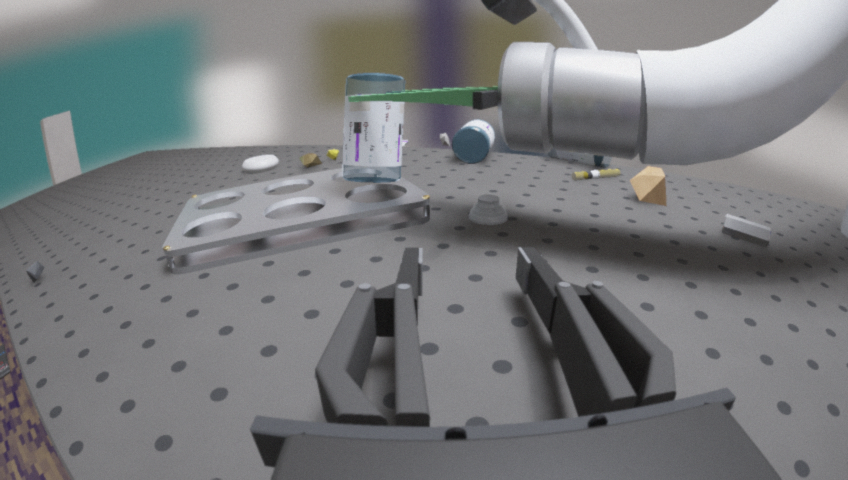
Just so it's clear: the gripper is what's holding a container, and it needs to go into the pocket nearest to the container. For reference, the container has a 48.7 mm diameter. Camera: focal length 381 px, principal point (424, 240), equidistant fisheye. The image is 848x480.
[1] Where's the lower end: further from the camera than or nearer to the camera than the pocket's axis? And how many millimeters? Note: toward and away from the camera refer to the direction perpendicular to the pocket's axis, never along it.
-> Can't tell exactly from this view: probably between 0 mm and 12 mm further. I'd look again from closer, or from another side.

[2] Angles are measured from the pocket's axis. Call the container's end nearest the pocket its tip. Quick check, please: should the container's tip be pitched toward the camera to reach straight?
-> No

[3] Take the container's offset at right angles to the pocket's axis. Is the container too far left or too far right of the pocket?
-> left

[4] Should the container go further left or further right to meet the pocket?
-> right

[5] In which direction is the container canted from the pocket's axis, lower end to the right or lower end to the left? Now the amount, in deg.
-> Left, 6.2 degrees

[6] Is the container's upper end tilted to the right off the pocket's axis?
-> Yes

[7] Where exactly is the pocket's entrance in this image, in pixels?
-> (375, 192)

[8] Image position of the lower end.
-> (371, 179)

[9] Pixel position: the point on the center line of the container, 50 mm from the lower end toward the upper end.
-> (373, 119)

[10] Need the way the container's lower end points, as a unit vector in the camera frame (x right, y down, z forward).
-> [-0.05, 0.96, 0.26]

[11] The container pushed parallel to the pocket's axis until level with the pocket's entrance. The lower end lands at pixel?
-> (372, 192)
